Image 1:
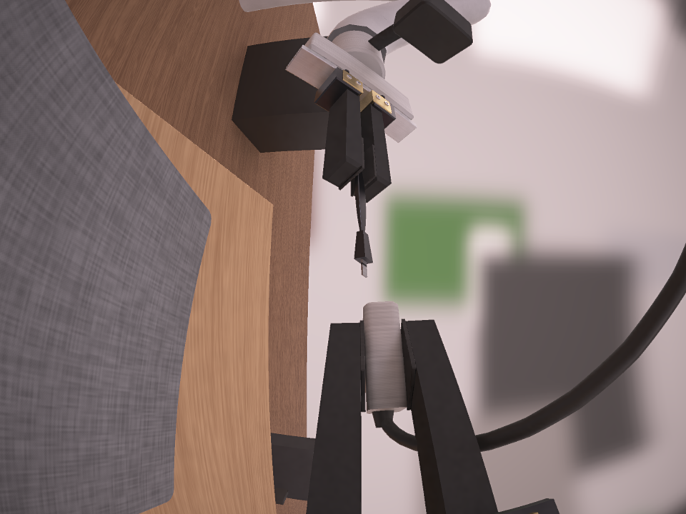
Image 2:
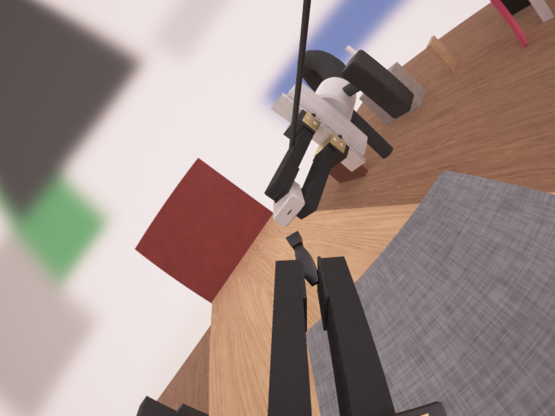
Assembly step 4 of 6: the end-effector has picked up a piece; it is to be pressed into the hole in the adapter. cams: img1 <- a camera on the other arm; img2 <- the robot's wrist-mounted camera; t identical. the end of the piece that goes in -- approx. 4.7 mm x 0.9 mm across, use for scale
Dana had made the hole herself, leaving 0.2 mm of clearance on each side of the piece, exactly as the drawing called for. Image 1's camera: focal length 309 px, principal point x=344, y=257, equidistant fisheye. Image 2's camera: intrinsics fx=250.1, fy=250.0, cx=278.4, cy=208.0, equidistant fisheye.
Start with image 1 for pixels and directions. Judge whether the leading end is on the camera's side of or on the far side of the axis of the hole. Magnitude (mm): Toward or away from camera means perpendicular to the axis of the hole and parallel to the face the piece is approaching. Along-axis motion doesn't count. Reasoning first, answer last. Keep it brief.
Image 1: leading end at x=364, y=276, hole at x=376, y=313
Image 2: leading end at x=291, y=233, hole at x=289, y=212
Let g be the gap along the axis, d the offset away from image 1's camera, and s the offset to the right in image 1
s ≈ -4.1 mm
In image 1 it looks 16.7 mm out along the axis: 0.93 g - 0.37 d - 0.01 s = 16.7
In image 2 it looks 13.7 mm out along the axis: 0.42 g + 0.62 d - 0.66 s = 13.7
Solving: g = 19.7 mm, d = 4.4 mm
Answer: 4.4 mm to the far side
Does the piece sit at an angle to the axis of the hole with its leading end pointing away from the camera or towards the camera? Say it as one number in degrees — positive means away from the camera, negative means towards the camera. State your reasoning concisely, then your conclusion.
Leading end at x=364, y=276
50 mm back along its center line: x=359, y=182
If it were straight, that would be at x=358, y=193
The difference has a component of 12.4 px towards the camera
At about 1.36 px/mm, that's 12.4 / 1.36 = 9.1 mm
Its tail end leans asin(9.1 / 50) = 10° that way, so its leading end points away from the camera
Answer: 10
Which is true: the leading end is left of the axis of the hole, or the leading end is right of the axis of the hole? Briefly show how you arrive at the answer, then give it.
Leading end at x=364, y=276, hole at x=376, y=313
Gap along the axis ≈ 19.7 mm
Pushed straight in, it lands at x=366, y=318
Its miss has a component of 10.3 px left
Scale that way ≈ 2.5 px/mm
Offset = 10.3 / 2.5 = 4.1 mm
Answer: Left
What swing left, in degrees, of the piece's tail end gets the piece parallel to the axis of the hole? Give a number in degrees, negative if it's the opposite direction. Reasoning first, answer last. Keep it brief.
Leading end at x=364, y=276
50 mm back along its center line: x=359, y=182
If it were straight, that would be at x=358, y=193
The difference has a component of 1.8 px right
At about 1.93 px/mm, that's 1.8 / 1.93 = 0.9 mm
Its tail end leans asin(0.9 / 50) = 1° that way, so its leading end points left
Answer: 1
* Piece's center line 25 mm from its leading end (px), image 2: x=299, y=249
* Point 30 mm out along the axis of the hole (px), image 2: x=292, y=233
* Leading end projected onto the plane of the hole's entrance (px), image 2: x=290, y=220
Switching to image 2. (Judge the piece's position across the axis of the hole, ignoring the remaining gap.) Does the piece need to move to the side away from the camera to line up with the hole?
No
